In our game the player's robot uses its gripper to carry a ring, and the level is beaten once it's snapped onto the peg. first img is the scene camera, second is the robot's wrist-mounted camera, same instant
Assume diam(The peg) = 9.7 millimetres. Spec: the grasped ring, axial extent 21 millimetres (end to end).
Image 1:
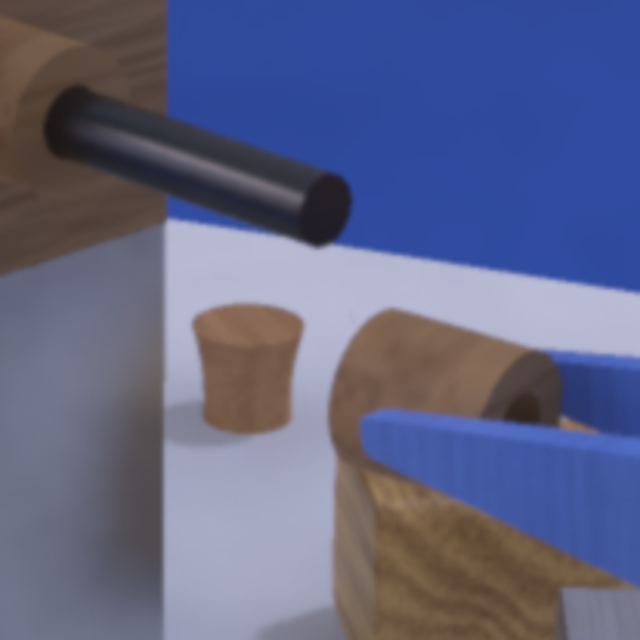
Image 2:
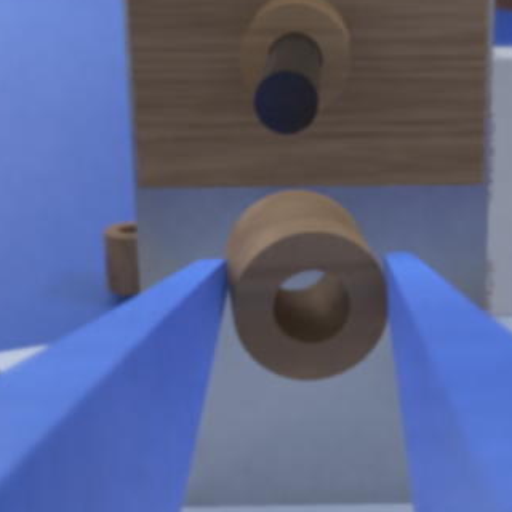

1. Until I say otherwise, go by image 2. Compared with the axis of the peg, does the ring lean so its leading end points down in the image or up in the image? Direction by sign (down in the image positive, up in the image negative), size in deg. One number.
0
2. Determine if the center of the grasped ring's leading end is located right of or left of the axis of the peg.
Right
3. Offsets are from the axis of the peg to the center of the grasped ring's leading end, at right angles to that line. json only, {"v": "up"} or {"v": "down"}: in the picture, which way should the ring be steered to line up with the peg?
{"v": "up"}
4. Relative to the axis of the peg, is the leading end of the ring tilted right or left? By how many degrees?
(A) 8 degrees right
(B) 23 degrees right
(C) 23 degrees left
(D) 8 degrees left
D
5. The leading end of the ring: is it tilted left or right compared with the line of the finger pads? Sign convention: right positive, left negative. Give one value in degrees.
-8
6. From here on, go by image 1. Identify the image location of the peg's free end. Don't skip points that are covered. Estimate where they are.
[325, 211]
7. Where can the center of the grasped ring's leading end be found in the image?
[374, 387]
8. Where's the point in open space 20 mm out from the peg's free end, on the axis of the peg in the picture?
[447, 253]
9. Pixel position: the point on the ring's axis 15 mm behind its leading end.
[474, 417]
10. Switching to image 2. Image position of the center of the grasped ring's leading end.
[294, 257]
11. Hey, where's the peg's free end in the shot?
[286, 102]
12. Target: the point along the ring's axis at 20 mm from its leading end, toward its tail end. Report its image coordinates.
[310, 303]
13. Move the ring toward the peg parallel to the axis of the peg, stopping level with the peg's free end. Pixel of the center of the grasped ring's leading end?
[296, 241]
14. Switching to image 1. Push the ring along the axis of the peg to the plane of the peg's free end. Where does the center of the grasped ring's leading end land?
[327, 369]
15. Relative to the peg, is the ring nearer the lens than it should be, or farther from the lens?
Farther
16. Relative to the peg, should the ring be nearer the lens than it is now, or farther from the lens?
Nearer
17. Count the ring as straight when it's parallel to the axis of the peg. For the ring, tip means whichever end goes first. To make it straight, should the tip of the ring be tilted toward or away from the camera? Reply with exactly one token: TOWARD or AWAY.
AWAY
